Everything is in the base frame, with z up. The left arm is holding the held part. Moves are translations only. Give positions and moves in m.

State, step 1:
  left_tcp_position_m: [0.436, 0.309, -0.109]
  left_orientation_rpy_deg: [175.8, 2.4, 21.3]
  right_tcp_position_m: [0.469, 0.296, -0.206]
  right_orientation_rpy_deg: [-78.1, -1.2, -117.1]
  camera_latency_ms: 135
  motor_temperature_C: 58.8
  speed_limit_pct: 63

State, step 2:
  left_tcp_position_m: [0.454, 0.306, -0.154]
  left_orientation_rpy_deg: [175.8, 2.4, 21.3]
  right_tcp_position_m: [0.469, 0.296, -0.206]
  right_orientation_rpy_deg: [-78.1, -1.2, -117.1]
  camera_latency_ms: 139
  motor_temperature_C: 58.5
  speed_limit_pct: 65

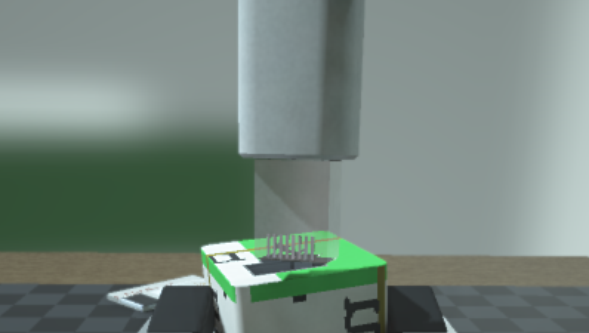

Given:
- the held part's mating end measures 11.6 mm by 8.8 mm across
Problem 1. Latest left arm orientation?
[175.8, 2.4, 21.3]
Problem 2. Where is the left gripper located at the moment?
[0.454, 0.306, -0.154]
